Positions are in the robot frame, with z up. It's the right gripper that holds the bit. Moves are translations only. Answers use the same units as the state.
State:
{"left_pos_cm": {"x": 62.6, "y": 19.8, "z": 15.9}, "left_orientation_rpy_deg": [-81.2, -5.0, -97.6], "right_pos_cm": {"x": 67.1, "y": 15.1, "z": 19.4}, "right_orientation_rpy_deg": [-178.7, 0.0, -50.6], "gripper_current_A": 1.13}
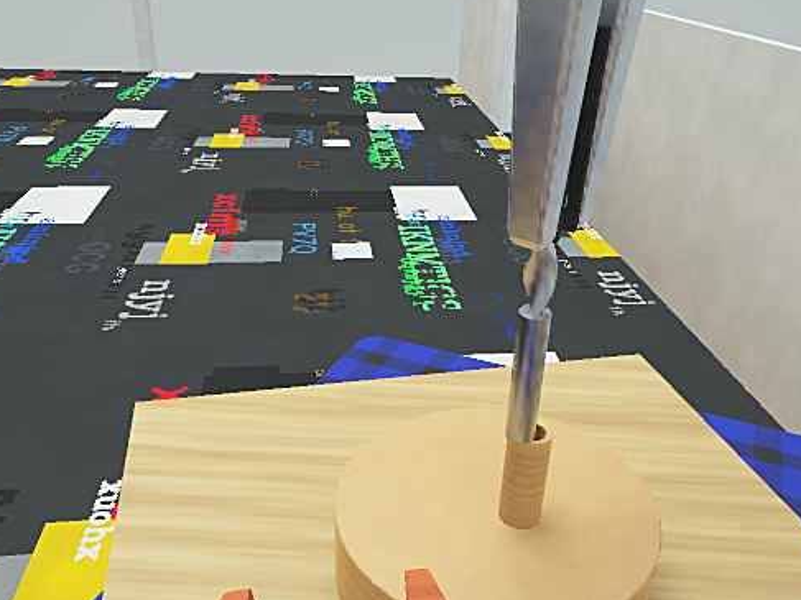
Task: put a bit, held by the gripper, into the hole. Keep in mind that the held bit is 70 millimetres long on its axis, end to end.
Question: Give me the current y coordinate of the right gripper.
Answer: 15.1 cm
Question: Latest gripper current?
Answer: 1.13 A
